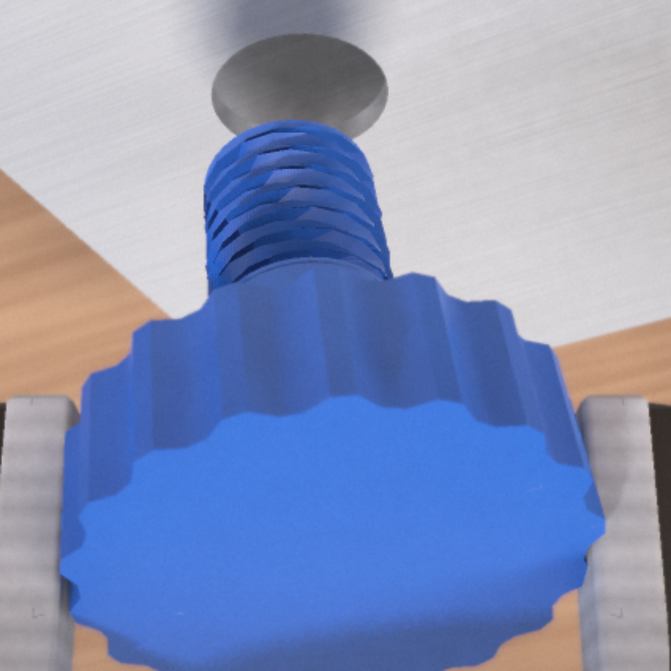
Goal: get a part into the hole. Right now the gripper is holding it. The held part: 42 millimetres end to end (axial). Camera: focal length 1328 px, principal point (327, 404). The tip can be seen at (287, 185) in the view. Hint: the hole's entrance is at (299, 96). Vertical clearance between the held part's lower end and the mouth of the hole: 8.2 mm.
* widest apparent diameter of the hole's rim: 177 px
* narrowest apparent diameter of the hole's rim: 118 px
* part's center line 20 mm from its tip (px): (307, 345)
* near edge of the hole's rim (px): (298, 33)
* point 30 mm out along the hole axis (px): (310, 381)
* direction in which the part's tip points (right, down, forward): [-0.10, -0.76, 0.64]
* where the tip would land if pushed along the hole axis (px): (285, 114)
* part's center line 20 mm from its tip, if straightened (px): (293, 377)
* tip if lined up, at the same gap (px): (302, 167)

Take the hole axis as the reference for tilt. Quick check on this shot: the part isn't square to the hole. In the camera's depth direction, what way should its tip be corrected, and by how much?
Toward the camera, 13°

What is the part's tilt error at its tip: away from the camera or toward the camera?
The tip is off by 13° away from the camera.

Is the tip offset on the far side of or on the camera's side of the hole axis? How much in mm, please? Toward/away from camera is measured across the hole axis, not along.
3 mm to the far side

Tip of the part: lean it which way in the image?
Right

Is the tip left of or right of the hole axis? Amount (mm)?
1 mm left

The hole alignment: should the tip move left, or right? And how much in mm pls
1 mm right
